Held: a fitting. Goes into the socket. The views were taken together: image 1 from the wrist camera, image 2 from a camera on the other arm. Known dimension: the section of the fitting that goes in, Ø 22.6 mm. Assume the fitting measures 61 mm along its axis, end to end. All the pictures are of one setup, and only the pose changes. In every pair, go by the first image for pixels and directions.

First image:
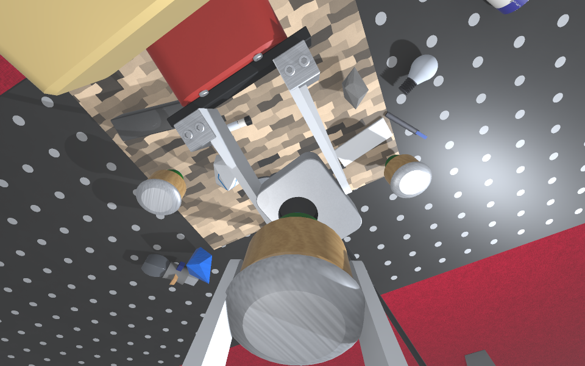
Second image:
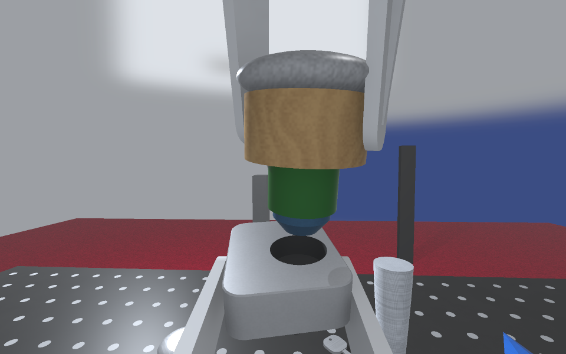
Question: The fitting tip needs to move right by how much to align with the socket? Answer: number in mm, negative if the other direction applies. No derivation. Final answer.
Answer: 0.1
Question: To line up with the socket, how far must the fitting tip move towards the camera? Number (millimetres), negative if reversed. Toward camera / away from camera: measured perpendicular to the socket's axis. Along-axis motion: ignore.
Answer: 2.0
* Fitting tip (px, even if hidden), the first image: (298, 225)
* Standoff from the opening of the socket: 7.9 mm

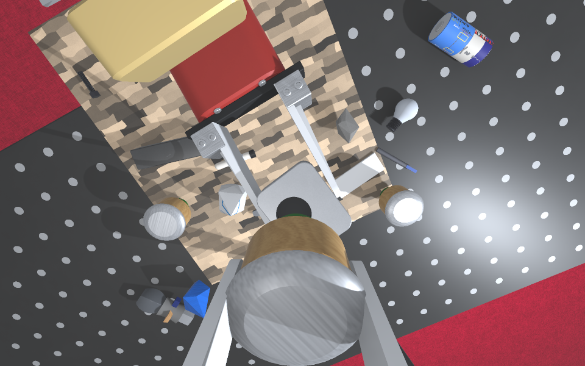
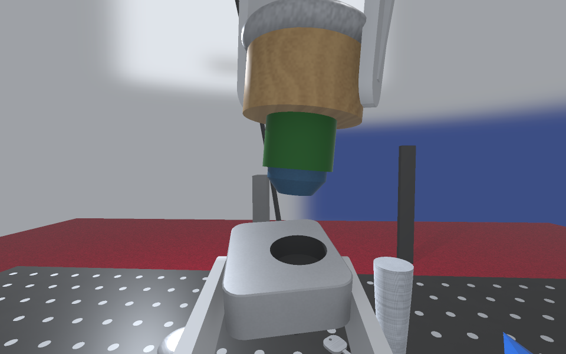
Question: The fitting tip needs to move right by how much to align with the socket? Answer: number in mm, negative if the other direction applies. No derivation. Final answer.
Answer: -1.8
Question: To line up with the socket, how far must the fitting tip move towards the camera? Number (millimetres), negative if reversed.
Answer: 0.7
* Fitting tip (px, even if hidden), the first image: (296, 227)
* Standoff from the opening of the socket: 22.6 mm

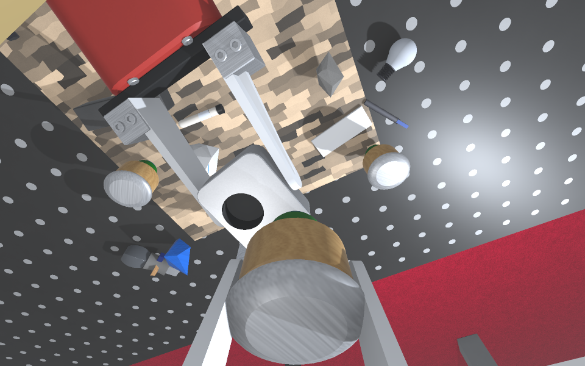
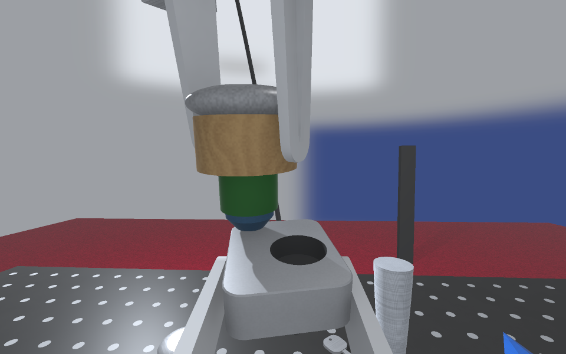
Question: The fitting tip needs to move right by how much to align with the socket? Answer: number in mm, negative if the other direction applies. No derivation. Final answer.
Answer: -28.9
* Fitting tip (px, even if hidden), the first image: (295, 222)
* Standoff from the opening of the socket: 1.5 mm
